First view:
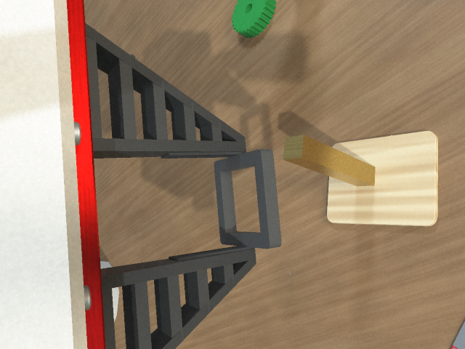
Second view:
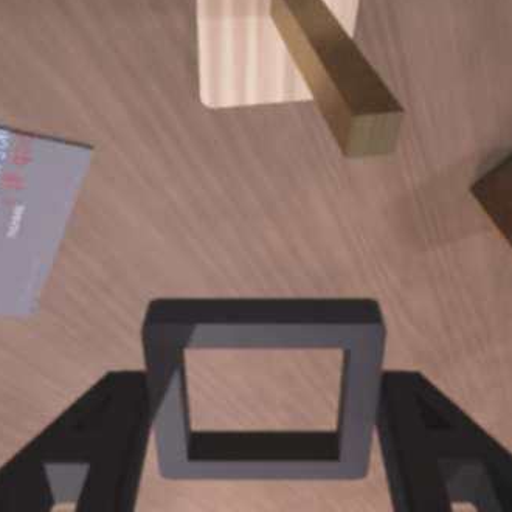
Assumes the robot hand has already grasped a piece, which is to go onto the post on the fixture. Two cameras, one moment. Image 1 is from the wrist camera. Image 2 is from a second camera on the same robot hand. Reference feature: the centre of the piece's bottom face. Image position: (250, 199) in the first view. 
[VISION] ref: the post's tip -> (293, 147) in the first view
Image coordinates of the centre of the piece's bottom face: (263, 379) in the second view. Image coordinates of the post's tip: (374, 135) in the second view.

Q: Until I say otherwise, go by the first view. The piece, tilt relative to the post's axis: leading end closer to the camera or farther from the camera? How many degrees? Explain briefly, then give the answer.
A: Leading end at (250, 199)
10 mm back along its center line: (223, 202)
If it were straight, that would be at (228, 194)
The difference has a component of 3.0 px farther from the camera
At about 2.19 px/mm, that's 3.0 / 2.19 = 1.4 mm
Its back end leans asin(1.4 / 10) = 8° that way, so its leading end points closer to the camera
Final answer: closer, 8 degrees
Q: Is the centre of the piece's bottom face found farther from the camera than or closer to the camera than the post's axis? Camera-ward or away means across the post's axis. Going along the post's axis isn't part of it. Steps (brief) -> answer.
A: The first view: leading end at (250, 199), post at (293, 147)
The second view: leading end at (263, 379), post at (374, 135)
Let g be the gap along the axis, d the offset away from the first view's camera, and s the offset downward in the first view
s ≈ 22.8 mm
In the first view it looks 6.1 mm out along the axis: 0.66 g + 0.75 d - 0.08 s = 6.1
In the second view it looks 20.4 mm out along the axis: 0.71 g - 0.44 d - 0.55 s = 20.4
Solving: g = 34.3 mm, d = -19.6 mm
Final answer: closer
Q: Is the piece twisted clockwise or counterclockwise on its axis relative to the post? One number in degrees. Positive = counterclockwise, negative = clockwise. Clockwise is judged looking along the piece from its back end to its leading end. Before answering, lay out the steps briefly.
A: Across its leading end, its midline runs from (246, 155) to (254, 244)
Matched to the post, that would run from (247, 155) to (254, 244)
So it's rolled about 1° counterclockwise
Final answer: 1
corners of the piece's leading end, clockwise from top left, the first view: (224, 161), (273, 148), (282, 247), (231, 242)
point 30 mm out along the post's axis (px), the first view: (242, 127)
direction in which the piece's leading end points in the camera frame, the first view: [0.85, -0.04, 0.52]
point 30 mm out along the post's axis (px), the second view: (456, 266)
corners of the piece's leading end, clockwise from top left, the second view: (147, 296), (380, 296), (361, 448), (165, 448)
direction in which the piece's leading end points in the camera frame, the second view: [0.00, -0.43, 0.90]
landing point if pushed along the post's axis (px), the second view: (223, 201)
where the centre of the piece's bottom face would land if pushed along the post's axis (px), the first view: (312, 214)
